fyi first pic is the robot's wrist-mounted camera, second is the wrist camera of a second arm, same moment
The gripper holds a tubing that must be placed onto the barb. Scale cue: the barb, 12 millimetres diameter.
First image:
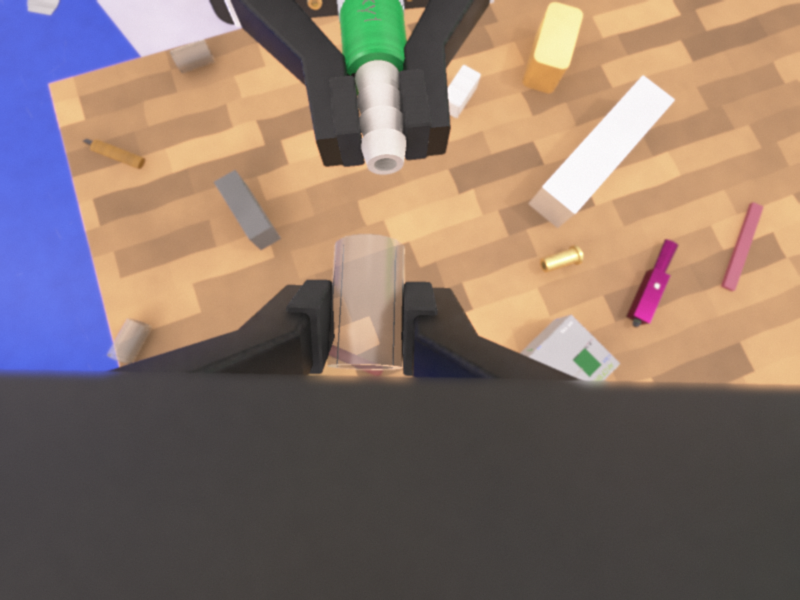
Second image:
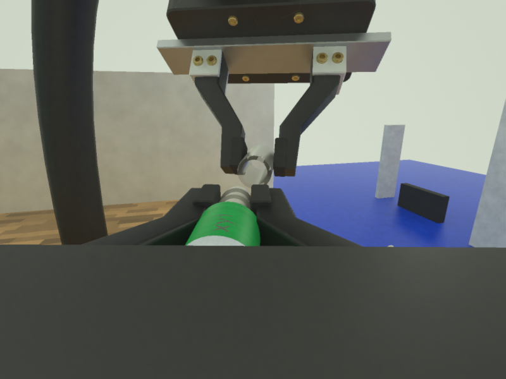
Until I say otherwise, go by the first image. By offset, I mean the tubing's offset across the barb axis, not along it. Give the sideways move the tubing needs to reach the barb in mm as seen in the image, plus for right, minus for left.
+5 mm

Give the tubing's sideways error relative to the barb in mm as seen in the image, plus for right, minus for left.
-5 mm

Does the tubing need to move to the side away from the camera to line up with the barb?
Yes

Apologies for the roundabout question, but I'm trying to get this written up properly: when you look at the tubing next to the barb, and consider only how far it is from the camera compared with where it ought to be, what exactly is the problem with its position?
It's too close to the camera

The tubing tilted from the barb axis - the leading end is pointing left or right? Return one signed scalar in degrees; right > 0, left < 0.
6
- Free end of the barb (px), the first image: (385, 164)
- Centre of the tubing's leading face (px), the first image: (369, 247)
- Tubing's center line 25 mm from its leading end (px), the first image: (365, 354)
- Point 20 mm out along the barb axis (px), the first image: (392, 238)
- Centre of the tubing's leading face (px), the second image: (254, 172)
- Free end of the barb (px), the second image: (238, 197)
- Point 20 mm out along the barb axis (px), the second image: (242, 181)
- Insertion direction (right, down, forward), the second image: [-0.04, 0.33, -0.94]
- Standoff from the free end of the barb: 23 mm
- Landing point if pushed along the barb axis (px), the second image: (252, 188)
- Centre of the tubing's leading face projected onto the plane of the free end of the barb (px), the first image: (362, 158)
